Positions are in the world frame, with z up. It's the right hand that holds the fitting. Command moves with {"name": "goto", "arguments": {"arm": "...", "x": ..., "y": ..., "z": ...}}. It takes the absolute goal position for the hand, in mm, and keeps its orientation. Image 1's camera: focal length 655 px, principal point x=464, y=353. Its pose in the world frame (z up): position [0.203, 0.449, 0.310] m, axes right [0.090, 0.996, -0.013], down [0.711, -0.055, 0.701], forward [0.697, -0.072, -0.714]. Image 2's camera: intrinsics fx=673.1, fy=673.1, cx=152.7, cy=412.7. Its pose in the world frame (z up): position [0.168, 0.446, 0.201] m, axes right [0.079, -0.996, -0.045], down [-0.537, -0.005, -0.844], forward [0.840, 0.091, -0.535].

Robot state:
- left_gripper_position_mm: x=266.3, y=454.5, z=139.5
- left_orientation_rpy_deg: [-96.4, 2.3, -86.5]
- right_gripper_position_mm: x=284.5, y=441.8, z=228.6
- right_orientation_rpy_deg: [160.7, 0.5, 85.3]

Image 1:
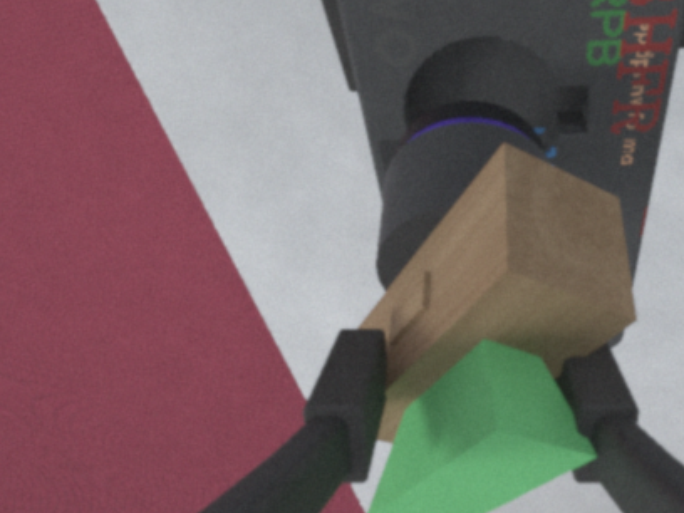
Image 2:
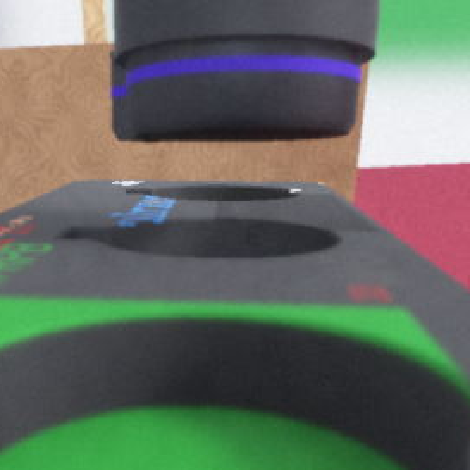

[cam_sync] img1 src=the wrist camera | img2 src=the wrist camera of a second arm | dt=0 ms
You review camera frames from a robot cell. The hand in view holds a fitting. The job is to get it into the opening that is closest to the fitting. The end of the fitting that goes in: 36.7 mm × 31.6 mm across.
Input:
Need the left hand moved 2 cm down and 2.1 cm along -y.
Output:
{"name": "goto", "arguments": {"arm": "left", "x": 266.3, "y": 433.5, "z": 119.5}}
